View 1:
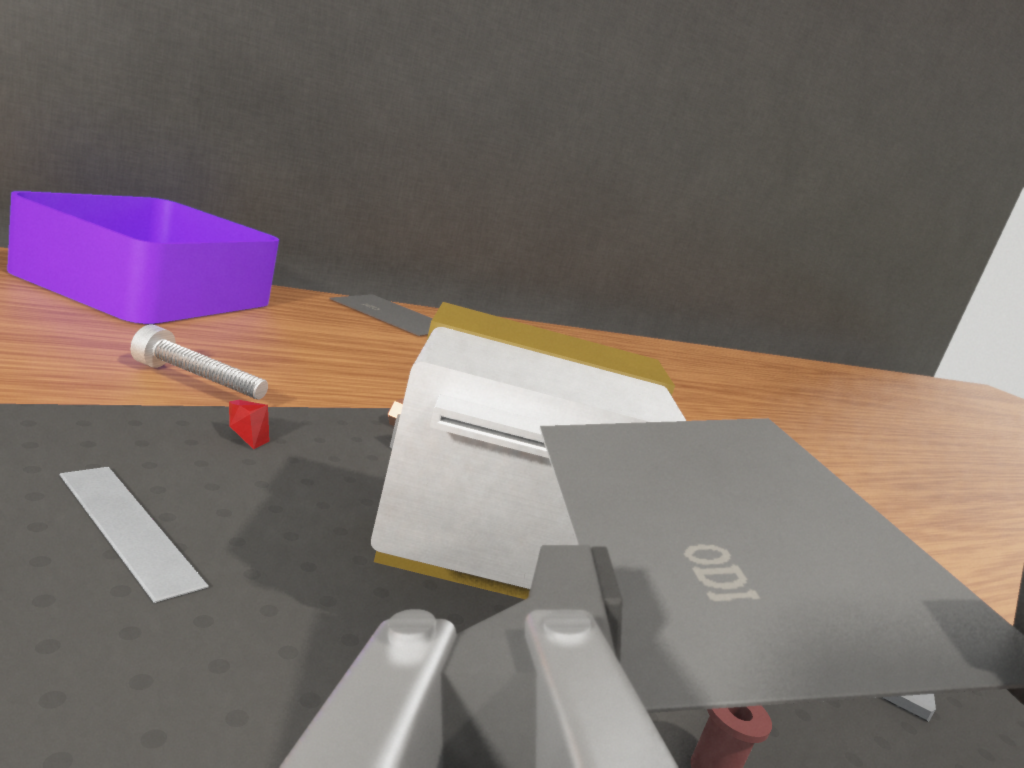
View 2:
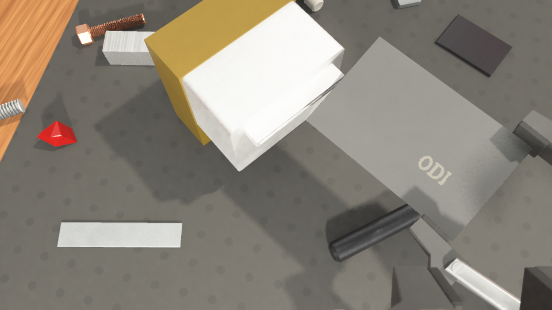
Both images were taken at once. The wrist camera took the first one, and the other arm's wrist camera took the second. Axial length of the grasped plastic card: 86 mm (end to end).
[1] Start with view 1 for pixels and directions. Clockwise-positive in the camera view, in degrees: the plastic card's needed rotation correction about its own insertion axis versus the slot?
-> 15°

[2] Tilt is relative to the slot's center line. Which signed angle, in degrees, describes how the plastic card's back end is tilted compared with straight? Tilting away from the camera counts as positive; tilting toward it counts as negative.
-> +3°

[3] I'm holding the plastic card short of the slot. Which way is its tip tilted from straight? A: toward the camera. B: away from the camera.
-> A

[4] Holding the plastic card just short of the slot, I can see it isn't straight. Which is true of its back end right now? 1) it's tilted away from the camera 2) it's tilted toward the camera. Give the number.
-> 1

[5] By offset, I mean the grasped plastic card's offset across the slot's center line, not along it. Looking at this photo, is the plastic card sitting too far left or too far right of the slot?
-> It's sitting too far right.

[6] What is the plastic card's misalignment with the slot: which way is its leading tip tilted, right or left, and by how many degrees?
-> Left, 6 degrees

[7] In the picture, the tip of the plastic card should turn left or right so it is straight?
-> right

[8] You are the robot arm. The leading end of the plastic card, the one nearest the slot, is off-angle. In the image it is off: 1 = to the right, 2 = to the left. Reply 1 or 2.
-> 2

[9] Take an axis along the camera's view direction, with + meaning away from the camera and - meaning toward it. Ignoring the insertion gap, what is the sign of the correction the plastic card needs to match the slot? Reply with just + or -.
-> +

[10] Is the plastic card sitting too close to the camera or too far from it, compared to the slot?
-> Too close

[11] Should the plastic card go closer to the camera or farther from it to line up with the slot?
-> Farther
